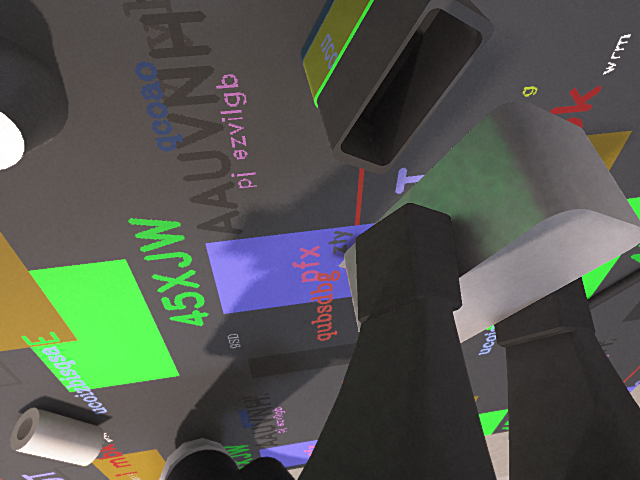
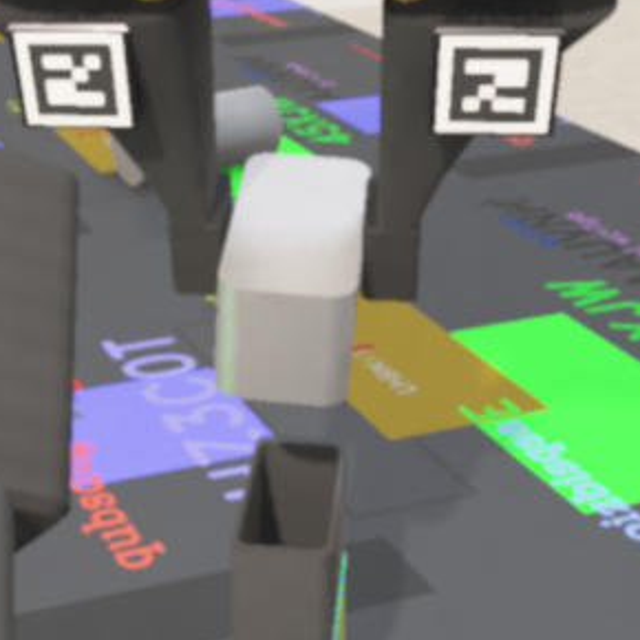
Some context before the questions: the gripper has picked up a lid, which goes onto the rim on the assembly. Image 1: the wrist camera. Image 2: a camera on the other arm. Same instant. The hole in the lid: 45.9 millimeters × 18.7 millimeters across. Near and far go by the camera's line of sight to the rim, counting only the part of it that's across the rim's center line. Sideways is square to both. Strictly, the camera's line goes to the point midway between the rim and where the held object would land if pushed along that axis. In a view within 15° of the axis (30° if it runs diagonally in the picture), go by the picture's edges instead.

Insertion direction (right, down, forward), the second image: [0.03, 0.90, 0.44]
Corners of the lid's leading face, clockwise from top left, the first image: (335, 260), (508, 91), (594, 132), (412, 273)
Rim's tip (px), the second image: (291, 491)
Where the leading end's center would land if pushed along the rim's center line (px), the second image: (289, 499)
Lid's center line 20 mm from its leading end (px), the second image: (298, 222)
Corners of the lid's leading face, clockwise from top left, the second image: (244, 252), (361, 261), (345, 410), (210, 397)
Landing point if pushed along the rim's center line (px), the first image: (399, 106)
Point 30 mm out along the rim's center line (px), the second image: (293, 343)
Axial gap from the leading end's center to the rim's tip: 34.8 mm
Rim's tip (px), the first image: (406, 97)
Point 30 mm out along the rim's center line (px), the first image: (450, 178)
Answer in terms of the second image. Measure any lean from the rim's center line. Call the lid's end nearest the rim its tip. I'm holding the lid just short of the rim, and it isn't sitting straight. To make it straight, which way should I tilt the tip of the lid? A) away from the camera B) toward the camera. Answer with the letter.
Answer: B
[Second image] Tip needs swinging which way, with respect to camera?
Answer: Toward the camera.
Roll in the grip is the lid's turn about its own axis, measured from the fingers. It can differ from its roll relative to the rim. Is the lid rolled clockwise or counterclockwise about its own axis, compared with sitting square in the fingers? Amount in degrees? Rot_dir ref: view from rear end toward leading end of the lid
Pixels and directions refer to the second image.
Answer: Clockwise, 0.3°
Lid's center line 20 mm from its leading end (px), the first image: (483, 297)
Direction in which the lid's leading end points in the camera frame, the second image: [-0.01, 0.82, 0.57]
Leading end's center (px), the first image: (448, 204)
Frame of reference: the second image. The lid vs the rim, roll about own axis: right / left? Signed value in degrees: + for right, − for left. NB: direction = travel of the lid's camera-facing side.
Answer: 0.5
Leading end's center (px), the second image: (291, 324)
